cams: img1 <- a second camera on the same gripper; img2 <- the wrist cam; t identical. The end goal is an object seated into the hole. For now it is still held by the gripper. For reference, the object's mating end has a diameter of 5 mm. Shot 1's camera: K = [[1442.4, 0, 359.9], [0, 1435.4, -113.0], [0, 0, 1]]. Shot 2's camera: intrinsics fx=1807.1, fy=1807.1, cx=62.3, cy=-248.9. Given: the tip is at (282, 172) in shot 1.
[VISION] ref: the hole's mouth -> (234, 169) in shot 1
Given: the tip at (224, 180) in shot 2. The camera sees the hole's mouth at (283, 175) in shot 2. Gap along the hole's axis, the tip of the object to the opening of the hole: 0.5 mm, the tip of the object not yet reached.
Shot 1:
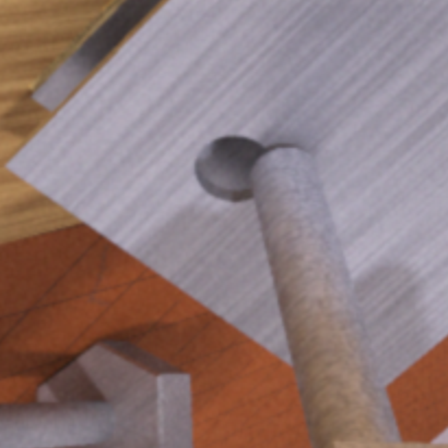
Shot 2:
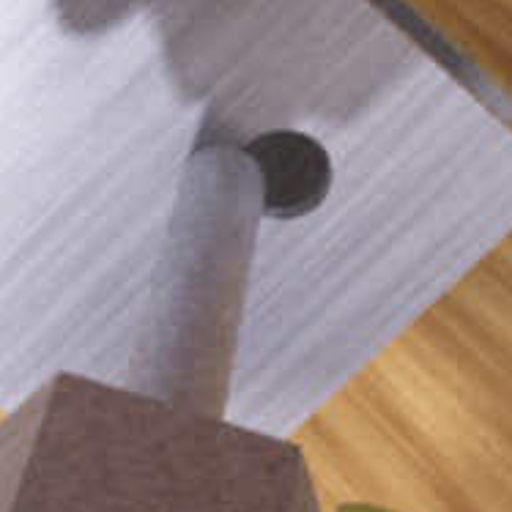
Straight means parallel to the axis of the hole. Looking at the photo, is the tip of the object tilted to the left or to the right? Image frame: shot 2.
To the right.
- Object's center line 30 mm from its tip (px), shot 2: (151, 493)
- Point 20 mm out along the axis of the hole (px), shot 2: (332, 363)
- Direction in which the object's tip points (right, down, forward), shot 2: [0.19, -0.23, 0.95]
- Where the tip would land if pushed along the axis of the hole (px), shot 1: (283, 168)
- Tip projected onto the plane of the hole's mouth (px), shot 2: (223, 176)
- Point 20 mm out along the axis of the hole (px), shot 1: (211, 358)
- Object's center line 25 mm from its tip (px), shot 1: (349, 417)

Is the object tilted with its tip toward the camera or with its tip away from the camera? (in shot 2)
It's tilted 3° with its tip away from the camera.

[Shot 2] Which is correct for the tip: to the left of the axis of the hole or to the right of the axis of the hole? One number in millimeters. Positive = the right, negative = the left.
-4

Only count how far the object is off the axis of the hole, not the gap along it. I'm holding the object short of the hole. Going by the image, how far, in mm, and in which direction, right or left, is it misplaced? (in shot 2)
4 mm, left

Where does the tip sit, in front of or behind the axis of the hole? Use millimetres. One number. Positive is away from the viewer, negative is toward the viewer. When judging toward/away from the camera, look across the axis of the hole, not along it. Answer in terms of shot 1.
0

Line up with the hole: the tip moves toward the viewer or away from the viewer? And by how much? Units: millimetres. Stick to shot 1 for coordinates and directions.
0 mm

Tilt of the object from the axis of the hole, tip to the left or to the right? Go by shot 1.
Left
